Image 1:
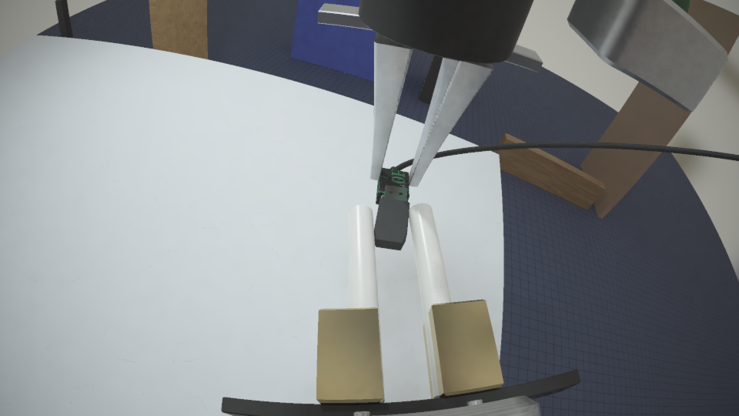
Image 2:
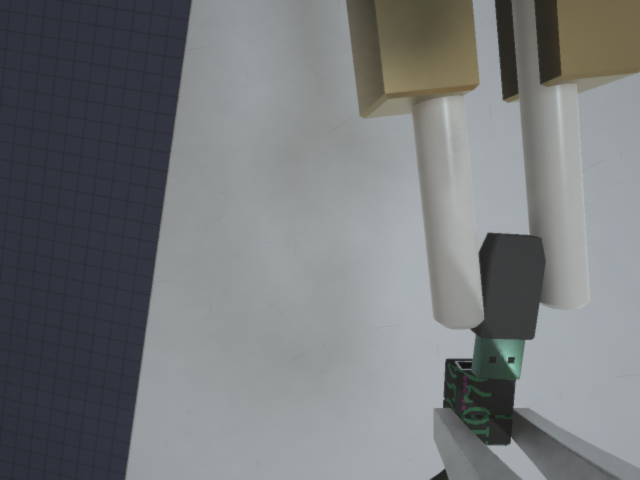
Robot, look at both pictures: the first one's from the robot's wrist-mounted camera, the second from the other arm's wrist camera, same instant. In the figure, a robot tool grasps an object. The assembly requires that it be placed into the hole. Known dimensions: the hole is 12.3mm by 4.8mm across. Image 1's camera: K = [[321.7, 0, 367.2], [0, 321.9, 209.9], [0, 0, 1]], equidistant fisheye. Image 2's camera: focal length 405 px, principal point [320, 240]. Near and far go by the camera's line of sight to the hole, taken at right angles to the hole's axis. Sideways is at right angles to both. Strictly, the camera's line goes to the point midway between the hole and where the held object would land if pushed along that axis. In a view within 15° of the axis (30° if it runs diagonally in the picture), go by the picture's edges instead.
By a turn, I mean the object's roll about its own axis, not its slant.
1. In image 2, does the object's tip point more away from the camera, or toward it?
away

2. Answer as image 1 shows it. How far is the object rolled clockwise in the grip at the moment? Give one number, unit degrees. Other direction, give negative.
3

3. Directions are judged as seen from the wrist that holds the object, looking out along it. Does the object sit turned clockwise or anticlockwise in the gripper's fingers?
clockwise

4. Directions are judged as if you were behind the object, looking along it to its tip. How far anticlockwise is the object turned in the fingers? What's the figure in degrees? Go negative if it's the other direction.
-3

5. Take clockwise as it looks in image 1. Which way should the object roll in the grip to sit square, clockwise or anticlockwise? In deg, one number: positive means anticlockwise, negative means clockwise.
3

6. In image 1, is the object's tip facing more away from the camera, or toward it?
away
